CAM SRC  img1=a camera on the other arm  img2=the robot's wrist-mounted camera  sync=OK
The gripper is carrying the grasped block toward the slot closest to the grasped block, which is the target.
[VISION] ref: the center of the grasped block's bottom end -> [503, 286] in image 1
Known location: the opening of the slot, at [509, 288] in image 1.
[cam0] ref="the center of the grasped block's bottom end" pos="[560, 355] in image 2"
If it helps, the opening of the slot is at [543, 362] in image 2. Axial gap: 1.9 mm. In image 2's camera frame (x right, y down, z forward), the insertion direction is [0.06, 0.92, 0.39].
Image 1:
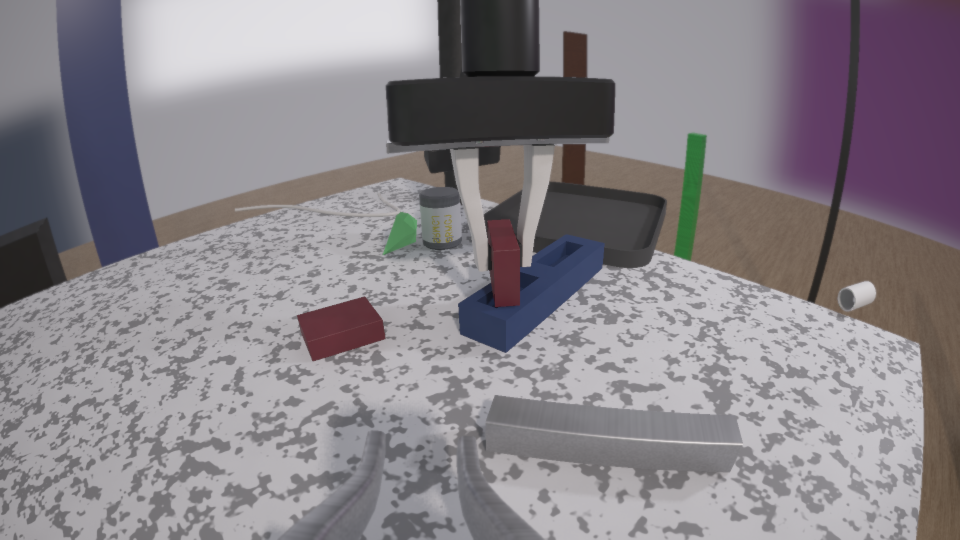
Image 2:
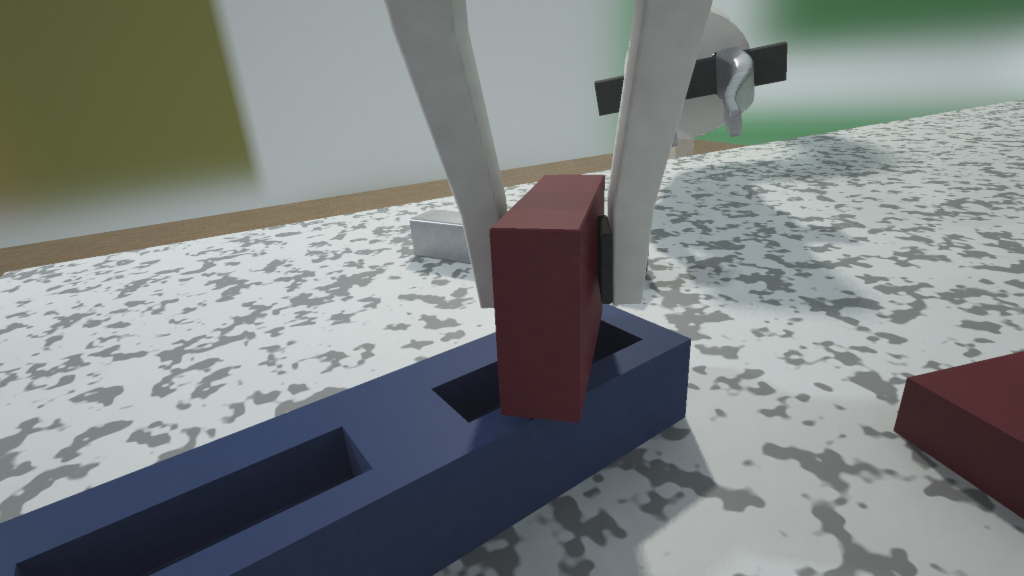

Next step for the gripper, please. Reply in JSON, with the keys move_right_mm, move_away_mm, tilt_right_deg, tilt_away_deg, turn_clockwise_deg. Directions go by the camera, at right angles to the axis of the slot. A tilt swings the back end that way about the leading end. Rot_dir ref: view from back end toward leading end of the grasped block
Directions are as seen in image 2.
{"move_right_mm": -4.0, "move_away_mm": 0.5, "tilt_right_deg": -1, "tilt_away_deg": -1, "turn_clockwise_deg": 40}
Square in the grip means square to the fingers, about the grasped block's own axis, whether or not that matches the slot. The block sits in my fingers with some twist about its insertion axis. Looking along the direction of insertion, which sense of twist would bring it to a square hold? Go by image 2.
Counterclockwise
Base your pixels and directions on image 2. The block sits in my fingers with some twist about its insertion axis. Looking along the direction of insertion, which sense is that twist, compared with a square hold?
Clockwise
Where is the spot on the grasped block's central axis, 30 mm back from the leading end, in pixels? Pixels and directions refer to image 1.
[502, 244]
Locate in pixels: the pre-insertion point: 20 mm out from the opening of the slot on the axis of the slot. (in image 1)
[509, 260]
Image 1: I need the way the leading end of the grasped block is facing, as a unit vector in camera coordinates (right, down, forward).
[0.04, 0.89, 0.45]
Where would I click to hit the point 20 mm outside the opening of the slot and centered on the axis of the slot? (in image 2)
[539, 283]
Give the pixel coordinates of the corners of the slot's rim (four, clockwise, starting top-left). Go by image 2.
[431, 388], [597, 318], [643, 339], [468, 422]
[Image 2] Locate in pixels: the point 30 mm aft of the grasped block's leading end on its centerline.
[558, 229]
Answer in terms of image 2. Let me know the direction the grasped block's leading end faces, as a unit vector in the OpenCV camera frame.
[0.04, 0.93, 0.37]
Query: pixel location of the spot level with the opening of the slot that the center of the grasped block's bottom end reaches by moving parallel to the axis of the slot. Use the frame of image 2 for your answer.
[560, 363]
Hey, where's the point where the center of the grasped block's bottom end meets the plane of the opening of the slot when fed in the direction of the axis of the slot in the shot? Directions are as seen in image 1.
[503, 289]
